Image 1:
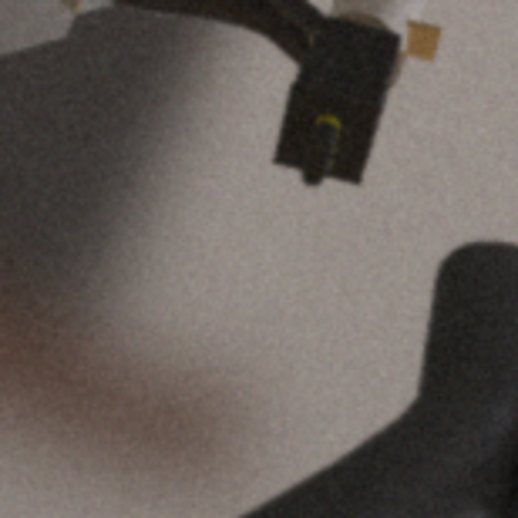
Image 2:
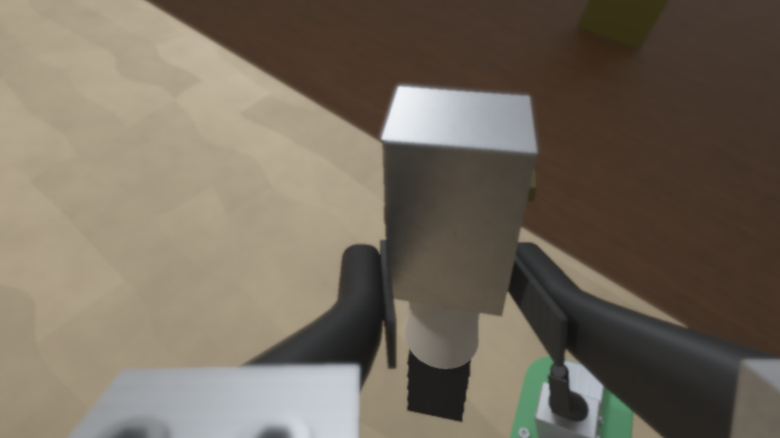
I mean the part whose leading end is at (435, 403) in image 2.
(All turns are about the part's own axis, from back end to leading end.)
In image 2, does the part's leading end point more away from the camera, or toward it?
away
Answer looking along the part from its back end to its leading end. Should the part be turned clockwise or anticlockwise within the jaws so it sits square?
anticlockwise
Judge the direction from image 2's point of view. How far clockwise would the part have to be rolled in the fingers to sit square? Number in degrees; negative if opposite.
-13
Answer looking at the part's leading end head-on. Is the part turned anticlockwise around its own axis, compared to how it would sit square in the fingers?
yes
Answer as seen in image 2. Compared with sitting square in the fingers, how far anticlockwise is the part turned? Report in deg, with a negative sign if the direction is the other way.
-13
